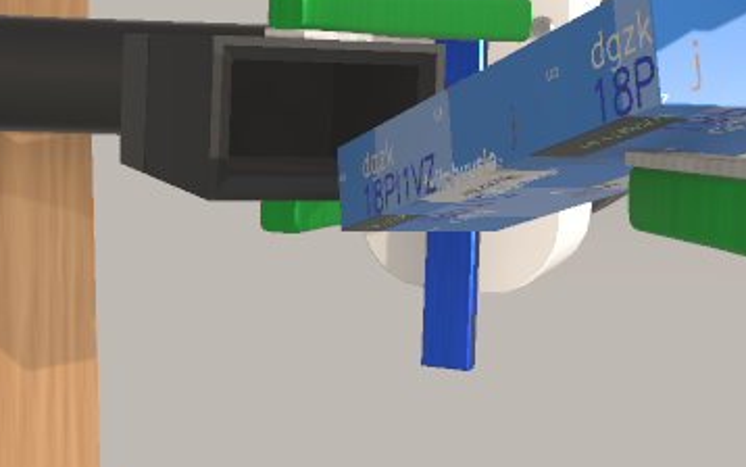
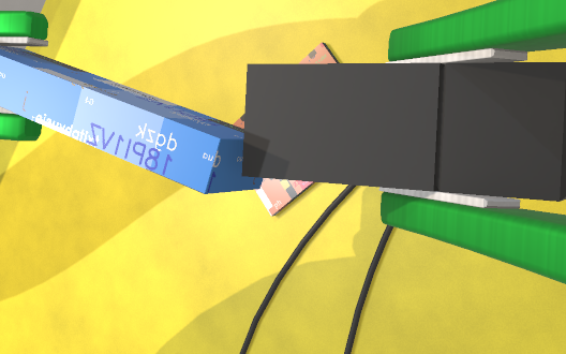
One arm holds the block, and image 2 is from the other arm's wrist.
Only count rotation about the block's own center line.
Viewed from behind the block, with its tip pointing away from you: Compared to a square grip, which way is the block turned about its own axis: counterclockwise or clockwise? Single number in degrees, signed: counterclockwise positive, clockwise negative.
0.0
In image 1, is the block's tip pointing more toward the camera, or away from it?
Away
